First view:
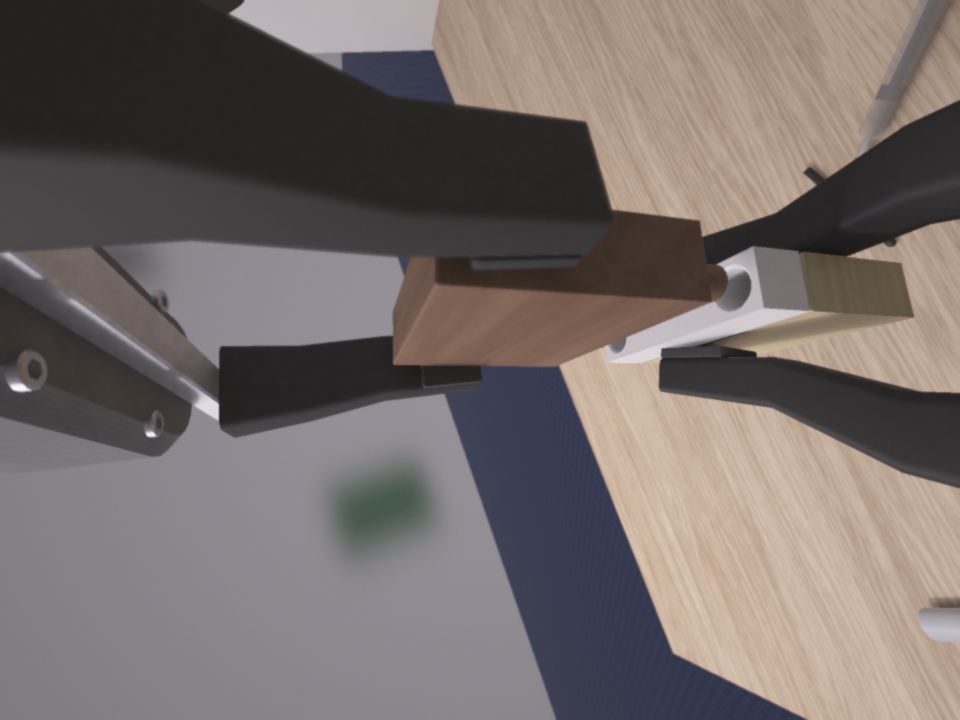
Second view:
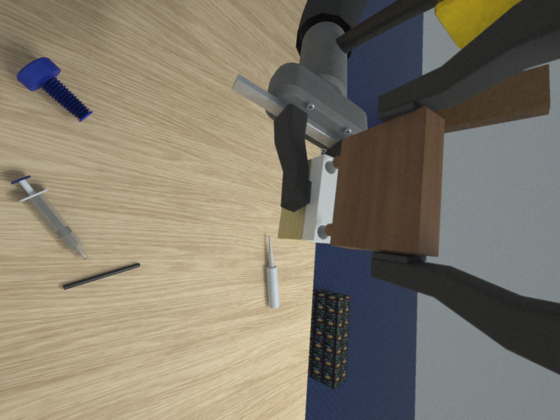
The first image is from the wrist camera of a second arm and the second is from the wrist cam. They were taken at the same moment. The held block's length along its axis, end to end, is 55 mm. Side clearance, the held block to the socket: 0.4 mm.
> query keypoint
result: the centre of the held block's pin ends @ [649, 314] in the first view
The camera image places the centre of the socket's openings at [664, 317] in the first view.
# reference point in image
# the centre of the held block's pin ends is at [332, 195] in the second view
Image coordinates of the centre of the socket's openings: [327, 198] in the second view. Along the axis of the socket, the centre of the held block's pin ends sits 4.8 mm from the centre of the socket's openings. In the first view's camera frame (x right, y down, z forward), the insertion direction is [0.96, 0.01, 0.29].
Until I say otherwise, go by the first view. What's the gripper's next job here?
Shift the held block 0.5 mm toward the bottom of the picture and 0.9 mm further from the camera. Then guide it straight in.
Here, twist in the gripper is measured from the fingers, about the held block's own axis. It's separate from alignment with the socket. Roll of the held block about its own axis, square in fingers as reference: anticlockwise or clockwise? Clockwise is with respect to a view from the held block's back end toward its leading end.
clockwise
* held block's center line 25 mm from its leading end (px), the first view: [548, 309]
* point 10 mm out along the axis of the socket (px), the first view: [627, 315]
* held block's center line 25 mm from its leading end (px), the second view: [369, 190]
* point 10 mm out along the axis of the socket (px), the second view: [339, 196]
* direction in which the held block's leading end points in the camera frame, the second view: [-0.52, 0.06, 0.85]
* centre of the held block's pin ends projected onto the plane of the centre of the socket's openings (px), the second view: [326, 196]
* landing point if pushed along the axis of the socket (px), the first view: [666, 315]
